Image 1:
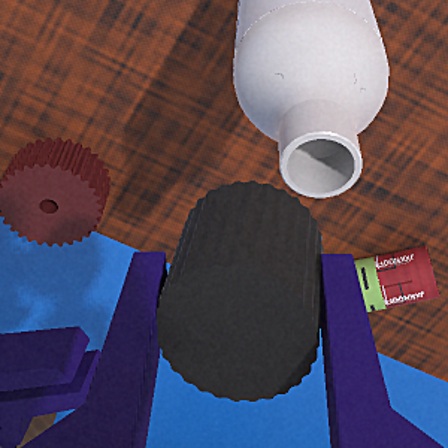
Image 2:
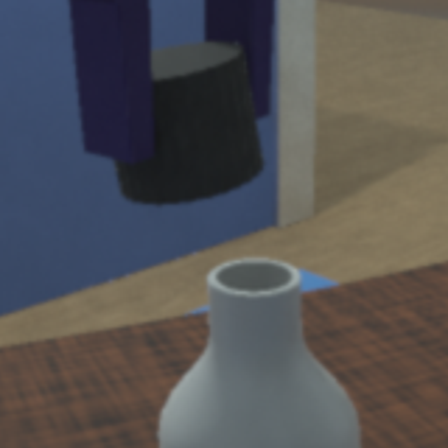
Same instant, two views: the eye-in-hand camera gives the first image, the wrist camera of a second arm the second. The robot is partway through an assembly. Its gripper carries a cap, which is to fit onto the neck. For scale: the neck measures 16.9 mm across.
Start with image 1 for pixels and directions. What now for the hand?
Tilt the cap's tail end 6° right and 7° farther from the camera, pivoting on its leading end. Shift the cap 13 mm right and 3 mm farther from the camera. Then slide it straight on.
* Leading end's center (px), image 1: (252, 242)
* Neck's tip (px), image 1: (320, 166)
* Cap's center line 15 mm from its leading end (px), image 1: (239, 310)
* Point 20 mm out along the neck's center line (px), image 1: (329, 244)
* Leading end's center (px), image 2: (192, 177)
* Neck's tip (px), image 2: (254, 276)
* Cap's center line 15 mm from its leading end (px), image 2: (174, 89)
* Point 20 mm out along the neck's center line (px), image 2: (252, 170)
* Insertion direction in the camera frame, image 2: [-0.03, 0.98, 0.19]
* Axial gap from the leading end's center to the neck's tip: 22 mm
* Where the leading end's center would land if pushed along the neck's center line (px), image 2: (197, 298)
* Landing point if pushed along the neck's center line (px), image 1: (254, 156)
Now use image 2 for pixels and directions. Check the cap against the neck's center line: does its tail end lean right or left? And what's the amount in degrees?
Left, 10°
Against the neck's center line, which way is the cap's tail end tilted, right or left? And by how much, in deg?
Left, 10°
